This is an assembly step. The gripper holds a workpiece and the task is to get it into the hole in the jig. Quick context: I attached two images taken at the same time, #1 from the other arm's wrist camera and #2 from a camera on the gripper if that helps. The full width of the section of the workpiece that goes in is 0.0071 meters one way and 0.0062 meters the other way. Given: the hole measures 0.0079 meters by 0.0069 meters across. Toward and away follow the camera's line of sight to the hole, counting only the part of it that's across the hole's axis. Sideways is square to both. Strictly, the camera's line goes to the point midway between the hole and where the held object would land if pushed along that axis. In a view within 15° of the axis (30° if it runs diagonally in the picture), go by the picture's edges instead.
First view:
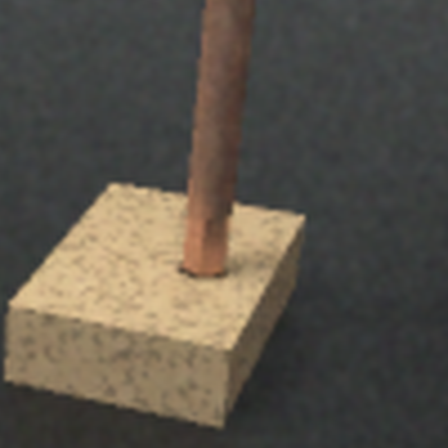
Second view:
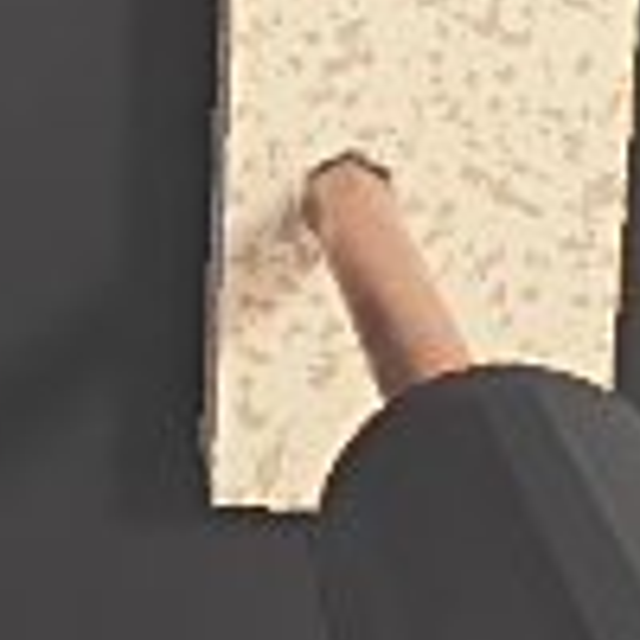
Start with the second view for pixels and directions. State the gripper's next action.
It's lined up and straight, so slide it straight in.
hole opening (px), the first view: [203, 269]
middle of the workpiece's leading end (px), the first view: [204, 268]
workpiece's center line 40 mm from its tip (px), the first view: [228, 23]
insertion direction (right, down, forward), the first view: [-0.01, 0.89, 0.45]
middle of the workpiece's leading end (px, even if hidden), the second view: [346, 198]
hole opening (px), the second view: [346, 197]
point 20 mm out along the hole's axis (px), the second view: [378, 279]
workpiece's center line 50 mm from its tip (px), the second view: [443, 413]
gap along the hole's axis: 0.0002 m
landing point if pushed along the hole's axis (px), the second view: [346, 197]
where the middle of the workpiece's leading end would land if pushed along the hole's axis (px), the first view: [203, 269]
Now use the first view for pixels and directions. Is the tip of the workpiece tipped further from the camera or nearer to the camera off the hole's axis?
further
